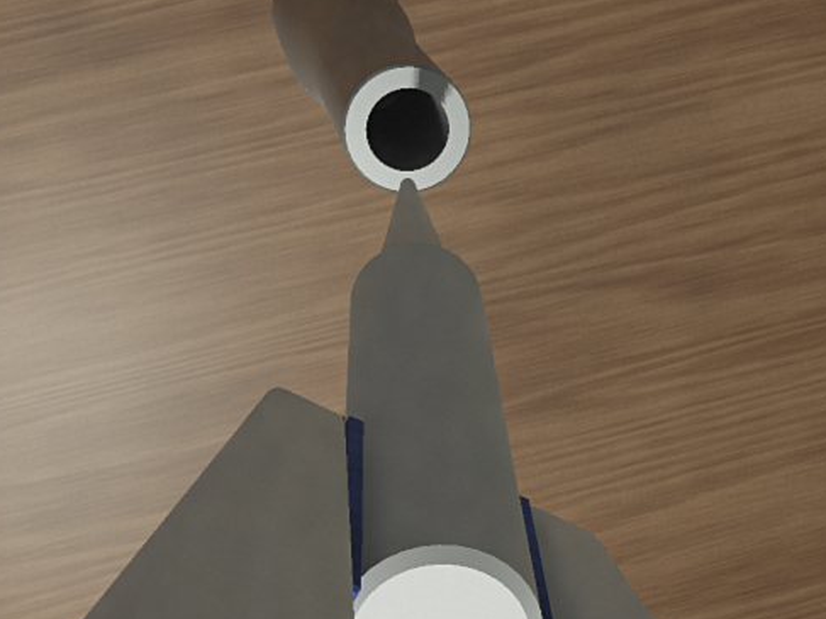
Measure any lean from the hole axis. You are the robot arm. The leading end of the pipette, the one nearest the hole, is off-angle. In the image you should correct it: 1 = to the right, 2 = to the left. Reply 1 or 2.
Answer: 2
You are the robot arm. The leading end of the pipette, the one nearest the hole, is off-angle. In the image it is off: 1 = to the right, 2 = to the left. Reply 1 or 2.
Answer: 1
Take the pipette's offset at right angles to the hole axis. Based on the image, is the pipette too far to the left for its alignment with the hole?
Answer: Yes
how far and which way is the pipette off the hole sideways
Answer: 1.1 mm left
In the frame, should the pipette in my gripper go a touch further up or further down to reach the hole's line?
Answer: up
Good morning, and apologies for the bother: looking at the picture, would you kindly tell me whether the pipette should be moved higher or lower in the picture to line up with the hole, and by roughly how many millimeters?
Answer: Higher, by 6.4 mm
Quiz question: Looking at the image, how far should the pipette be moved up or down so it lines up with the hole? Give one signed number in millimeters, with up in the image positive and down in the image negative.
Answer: +6.4 mm
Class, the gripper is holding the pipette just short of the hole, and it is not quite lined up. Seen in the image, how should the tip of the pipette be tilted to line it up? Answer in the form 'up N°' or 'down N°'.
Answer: down 3°
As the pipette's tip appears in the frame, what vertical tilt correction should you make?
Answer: Tip tilted down
